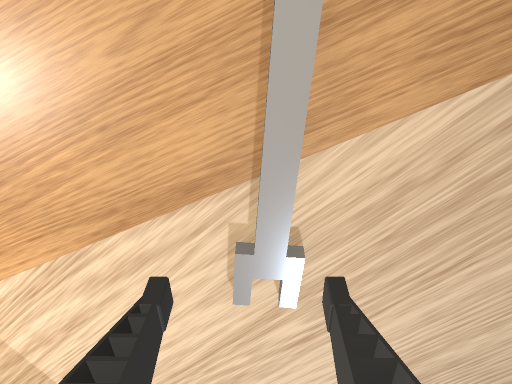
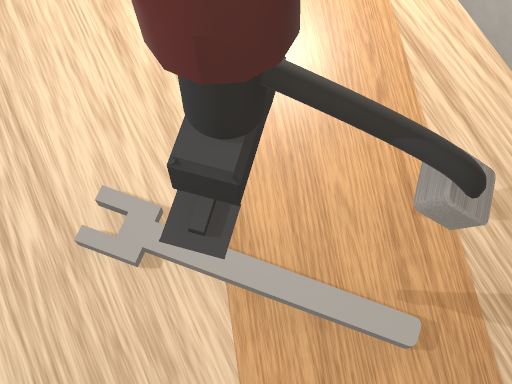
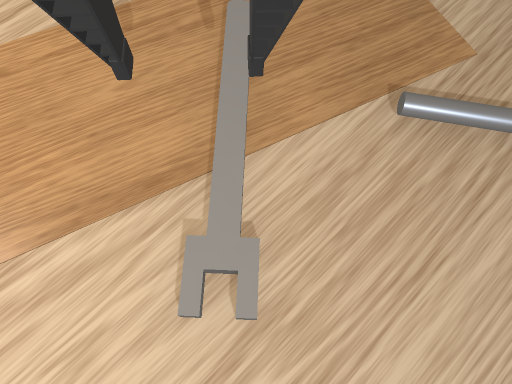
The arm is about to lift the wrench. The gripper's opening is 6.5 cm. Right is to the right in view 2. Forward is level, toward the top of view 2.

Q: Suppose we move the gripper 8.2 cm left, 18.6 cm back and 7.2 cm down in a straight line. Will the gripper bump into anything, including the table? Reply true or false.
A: false
